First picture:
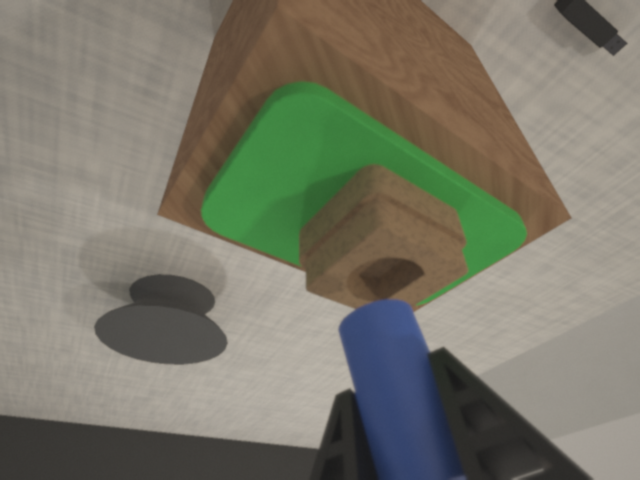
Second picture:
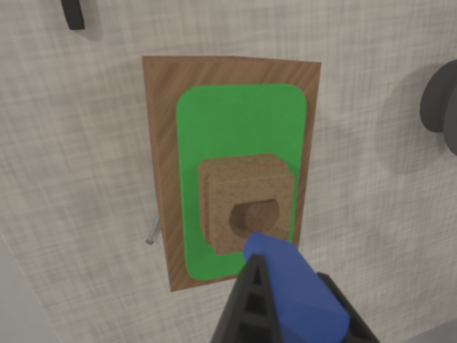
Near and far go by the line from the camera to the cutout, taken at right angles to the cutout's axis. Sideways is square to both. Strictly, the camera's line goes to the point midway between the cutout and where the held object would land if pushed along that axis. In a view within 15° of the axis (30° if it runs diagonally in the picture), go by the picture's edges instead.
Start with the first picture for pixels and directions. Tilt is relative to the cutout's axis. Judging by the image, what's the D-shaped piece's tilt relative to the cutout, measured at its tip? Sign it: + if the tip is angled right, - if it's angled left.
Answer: -11°
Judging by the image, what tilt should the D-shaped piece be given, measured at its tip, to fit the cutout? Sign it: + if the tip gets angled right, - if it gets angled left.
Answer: 11°
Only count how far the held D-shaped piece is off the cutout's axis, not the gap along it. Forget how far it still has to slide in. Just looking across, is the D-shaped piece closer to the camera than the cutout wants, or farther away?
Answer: closer
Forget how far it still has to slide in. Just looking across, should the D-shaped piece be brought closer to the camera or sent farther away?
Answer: farther away
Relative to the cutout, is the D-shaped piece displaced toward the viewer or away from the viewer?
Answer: Toward the viewer
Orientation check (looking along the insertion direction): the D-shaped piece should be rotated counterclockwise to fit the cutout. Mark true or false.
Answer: True
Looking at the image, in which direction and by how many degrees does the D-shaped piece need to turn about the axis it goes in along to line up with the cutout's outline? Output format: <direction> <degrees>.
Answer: counterclockwise 23
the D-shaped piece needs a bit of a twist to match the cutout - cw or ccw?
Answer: ccw
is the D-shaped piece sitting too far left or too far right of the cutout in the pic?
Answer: too far left
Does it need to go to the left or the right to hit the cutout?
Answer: right
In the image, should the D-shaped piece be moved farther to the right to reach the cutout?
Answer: Yes
